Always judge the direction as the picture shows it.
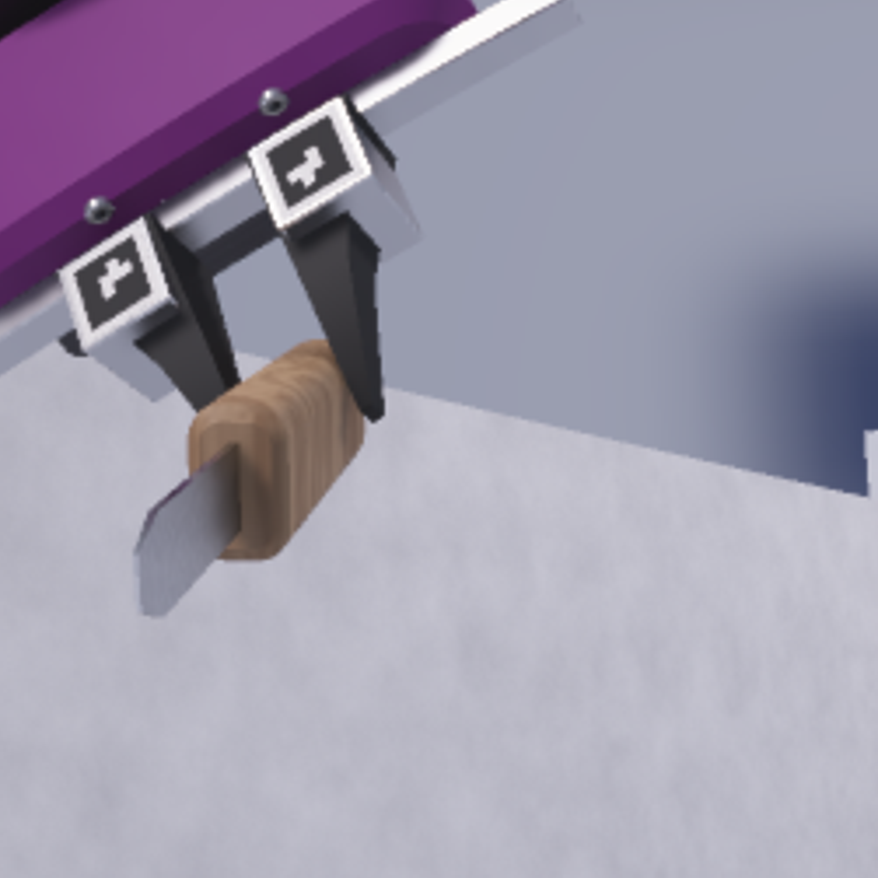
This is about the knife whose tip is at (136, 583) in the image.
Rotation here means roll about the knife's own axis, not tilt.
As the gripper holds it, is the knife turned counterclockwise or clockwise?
clockwise
